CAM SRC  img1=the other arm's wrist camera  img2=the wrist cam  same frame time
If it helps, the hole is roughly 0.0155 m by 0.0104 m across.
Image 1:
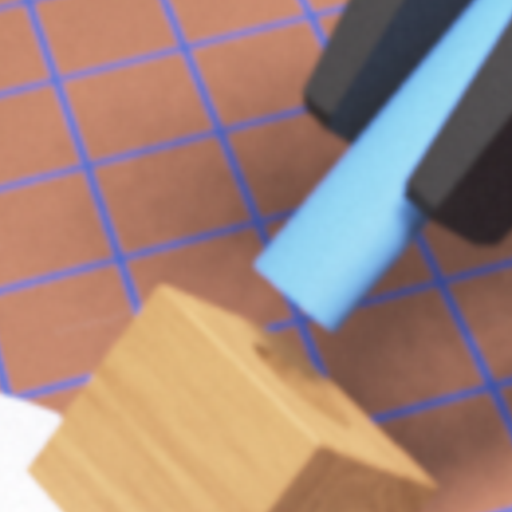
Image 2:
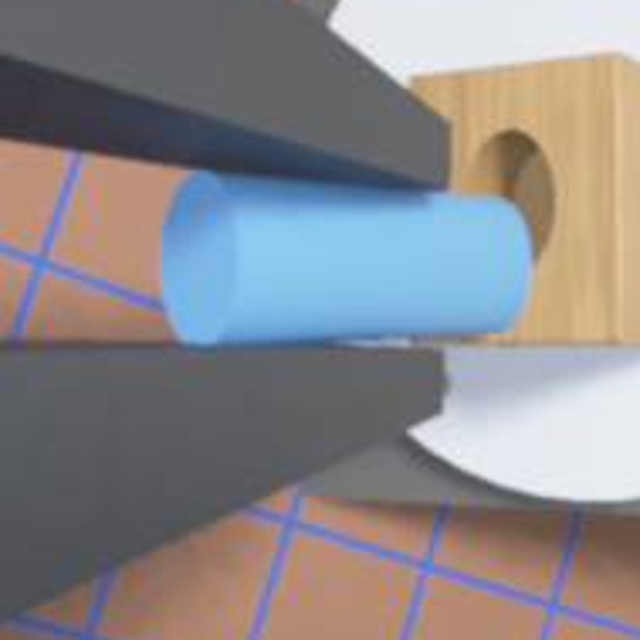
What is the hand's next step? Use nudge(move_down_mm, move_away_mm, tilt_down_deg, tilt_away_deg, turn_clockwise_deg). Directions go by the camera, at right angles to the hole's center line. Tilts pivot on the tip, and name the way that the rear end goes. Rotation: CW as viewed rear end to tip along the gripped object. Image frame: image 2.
nudge(-6.5, 2.7, -4, -8, -3)
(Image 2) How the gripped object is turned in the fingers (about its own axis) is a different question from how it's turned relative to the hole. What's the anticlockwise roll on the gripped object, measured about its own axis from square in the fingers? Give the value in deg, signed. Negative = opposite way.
0
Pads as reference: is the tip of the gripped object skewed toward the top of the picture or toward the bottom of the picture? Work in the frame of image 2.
Up
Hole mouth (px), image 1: (301, 385)
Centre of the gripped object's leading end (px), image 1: (294, 298)
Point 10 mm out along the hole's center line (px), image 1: (355, 313)
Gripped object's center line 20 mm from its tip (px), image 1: (410, 160)
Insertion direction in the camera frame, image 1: [-0.59, 0.78, 0.19]
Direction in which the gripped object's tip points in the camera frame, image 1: [-0.64, 0.76, 0.05]
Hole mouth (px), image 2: (509, 203)
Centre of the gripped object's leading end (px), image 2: (494, 265)
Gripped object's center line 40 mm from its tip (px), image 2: (213, 259)
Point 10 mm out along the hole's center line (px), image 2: (467, 193)
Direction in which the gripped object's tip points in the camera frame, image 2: [0.61, 0.00, 0.79]
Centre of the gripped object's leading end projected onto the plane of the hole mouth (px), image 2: (521, 269)
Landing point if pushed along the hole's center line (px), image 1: (258, 346)
